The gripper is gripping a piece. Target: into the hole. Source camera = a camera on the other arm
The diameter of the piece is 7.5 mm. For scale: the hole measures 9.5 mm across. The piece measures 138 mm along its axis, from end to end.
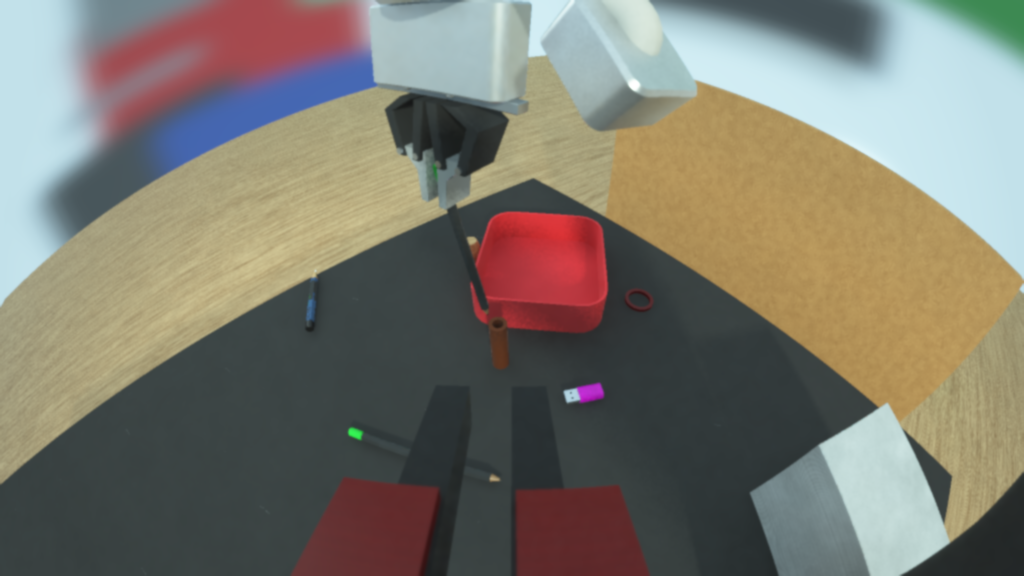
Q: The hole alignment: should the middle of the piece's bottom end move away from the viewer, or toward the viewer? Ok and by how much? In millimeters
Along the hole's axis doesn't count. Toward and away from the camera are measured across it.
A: 8.1 mm toward

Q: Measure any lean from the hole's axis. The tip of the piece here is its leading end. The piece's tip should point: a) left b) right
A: a

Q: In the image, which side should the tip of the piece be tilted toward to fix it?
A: Left

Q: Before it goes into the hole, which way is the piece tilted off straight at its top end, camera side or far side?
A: Far side
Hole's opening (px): [497, 323]
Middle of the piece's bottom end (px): [487, 315]
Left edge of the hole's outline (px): [492, 324]
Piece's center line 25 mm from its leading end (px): [480, 293]
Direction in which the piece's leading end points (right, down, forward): [0.19, 0.72, 0.67]
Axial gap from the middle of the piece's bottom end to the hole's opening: 3.1 mm
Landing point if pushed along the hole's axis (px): [487, 317]
